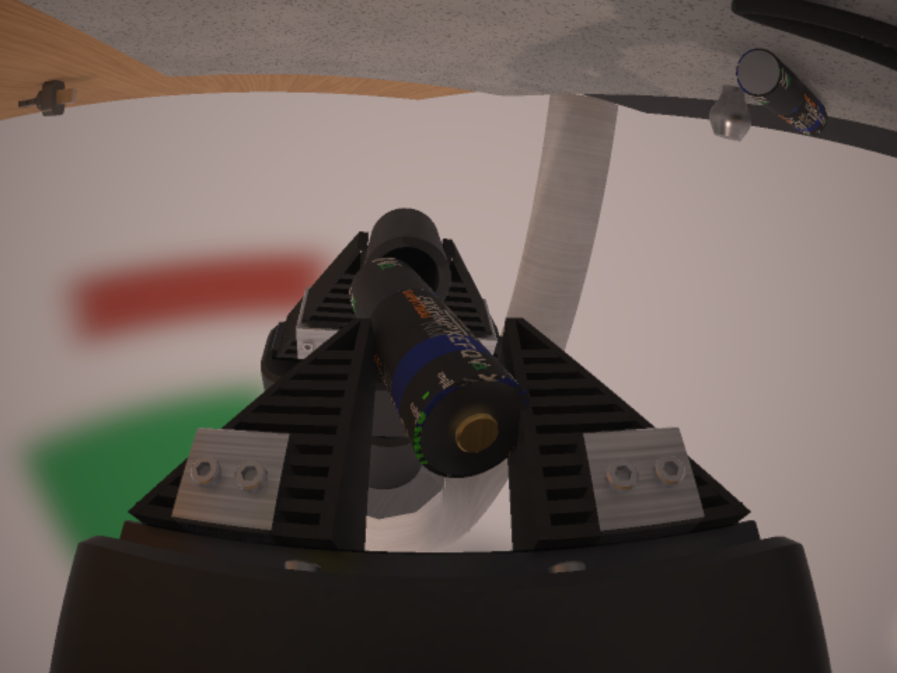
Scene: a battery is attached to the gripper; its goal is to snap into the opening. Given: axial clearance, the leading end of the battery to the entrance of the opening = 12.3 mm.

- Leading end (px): [384, 292]
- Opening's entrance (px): [406, 280]
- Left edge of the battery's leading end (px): [349, 294]
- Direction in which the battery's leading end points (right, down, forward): [-0.33, -0.41, 0.85]
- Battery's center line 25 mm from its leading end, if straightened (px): [382, 329]
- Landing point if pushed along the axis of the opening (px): [385, 277]
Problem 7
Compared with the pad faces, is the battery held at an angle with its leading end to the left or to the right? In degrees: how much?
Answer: 19° left
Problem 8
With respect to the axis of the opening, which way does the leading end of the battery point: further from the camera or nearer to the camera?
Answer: Further
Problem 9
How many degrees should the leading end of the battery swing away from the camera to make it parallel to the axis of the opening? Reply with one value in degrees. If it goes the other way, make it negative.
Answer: -2
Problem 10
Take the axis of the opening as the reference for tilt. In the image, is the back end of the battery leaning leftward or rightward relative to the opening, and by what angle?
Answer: Rightward, 13°
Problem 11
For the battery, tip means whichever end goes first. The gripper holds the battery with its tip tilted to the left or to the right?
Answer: The tip is tilted to the left.
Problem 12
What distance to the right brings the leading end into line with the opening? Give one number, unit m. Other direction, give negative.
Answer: +0.0065
